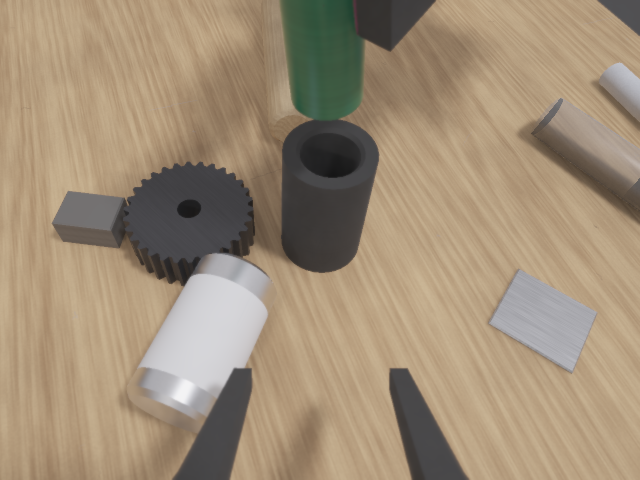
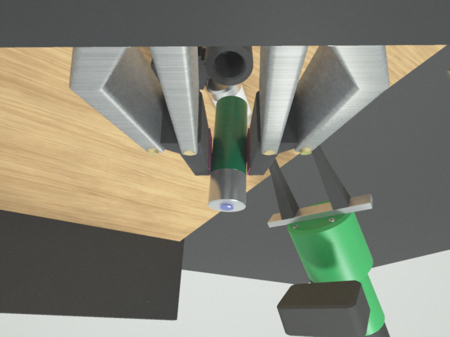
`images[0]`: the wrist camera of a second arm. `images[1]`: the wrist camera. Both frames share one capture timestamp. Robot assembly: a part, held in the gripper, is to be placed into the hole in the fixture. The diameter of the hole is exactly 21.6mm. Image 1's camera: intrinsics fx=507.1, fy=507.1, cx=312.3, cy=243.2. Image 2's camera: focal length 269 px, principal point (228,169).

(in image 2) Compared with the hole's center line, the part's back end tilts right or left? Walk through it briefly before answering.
Tip at (231,106)
50 mm back along its center line: (228,173)
If it were straight, that would be at (232,168)
The difference has a component of 4.2 px left
At about 1.75 px/mm, that's 4.2 / 1.75 = 2.4 mm
Its back end leans asin(2.4 / 50) = 3° that way, so its tip points right
=> Left

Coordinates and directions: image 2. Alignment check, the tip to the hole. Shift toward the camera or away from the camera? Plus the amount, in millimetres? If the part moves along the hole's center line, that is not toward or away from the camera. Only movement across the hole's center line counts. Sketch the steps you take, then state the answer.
Image 2: tip at (231,106), hole at (229,66)
Image 1: tip at (327,94), hole at (330,151)
Let g be the gap along the axis, d the offset away from image 2's camera, and s the offset to the right in image 2
s ≈ 1.5 mm
In image 2 it looks 24.8 mm out along the axis: 0.58 g + 0.81 d - 0.01 s = 24.8
In image 1 it looks 16.0 mm out along the axis: 0.7 g - 0.61 d - 0.37 s = 16.0
Solving: g = 31.0 mm, d = 8.4 mm
=> Toward, 8.4 mm

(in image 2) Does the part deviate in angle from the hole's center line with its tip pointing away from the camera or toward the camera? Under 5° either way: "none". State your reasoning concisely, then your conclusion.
Tip at (231,106)
50 mm back along its center line: (228,173)
If it were straight, that would be at (232,168)
The difference has a component of 5.8 px away from the camera
At about 0.95 px/mm, that's 5.8 / 0.95 = 6.1 mm
Its back end leans asin(6.1 / 50) = 7° that way, so its tip points toward the camera
=> Toward
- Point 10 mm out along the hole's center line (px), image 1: (333,130)
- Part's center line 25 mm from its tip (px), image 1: (323,17)
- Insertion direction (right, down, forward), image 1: [-0.06, 0.56, 0.83]
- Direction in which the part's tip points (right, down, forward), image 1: [0.06, 0.50, 0.86]
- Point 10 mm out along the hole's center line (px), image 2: (229,75)
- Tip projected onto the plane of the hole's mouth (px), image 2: (231,76)
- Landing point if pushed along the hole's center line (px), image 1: (319,167)

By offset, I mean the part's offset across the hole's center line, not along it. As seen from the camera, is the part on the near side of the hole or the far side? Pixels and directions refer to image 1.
near

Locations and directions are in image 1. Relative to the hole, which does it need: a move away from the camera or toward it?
away

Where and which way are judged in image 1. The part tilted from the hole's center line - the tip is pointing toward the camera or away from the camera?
Away

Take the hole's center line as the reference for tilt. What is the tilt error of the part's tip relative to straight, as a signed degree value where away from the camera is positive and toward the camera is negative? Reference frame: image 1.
+4°
